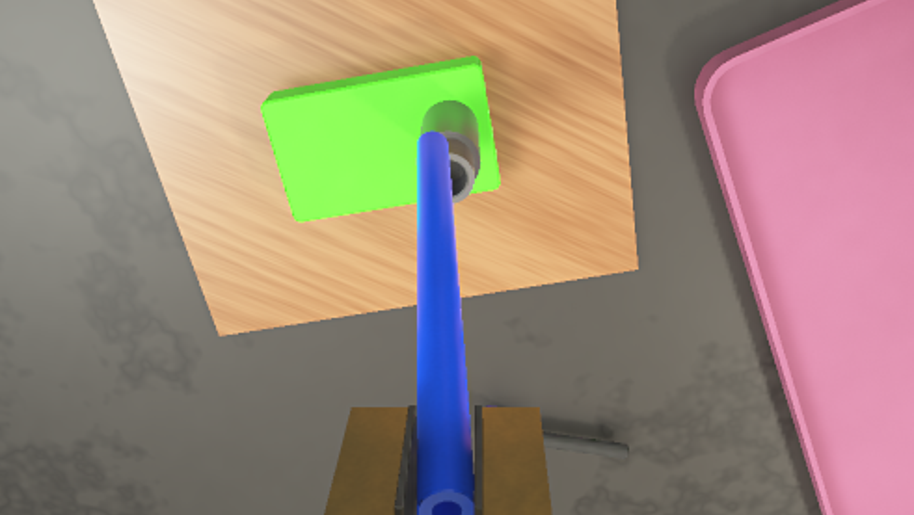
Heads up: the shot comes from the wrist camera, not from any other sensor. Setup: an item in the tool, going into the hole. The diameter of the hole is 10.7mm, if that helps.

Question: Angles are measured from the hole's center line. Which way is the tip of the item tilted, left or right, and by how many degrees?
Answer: Left, 3 degrees
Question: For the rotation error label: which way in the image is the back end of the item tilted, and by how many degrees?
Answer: Right, 3°
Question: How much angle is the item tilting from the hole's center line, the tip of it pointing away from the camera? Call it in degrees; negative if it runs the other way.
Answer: -5
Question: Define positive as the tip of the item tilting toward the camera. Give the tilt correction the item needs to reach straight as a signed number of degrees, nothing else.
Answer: -5
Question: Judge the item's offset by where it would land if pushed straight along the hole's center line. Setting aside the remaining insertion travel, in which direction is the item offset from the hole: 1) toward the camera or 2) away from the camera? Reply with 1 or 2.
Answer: 1
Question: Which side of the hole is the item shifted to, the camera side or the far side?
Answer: The camera side, 11.2 mm.
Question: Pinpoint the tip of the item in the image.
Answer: (432, 146)
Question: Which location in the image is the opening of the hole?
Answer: (447, 179)
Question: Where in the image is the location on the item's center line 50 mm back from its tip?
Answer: (436, 239)
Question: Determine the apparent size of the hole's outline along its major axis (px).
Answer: 38 px
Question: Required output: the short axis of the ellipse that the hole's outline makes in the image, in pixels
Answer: 36 px
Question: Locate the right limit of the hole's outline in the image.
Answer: (467, 180)
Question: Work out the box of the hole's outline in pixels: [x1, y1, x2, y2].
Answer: [428, 160, 467, 197]
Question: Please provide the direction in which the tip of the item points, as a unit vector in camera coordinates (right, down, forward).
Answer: [-0.06, -0.57, 0.82]
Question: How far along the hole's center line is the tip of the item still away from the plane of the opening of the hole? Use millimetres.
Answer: 6.8 mm
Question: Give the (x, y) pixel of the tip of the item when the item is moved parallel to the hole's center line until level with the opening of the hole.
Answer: (433, 138)
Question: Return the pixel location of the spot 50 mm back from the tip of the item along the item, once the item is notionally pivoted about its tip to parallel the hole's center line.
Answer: (425, 218)
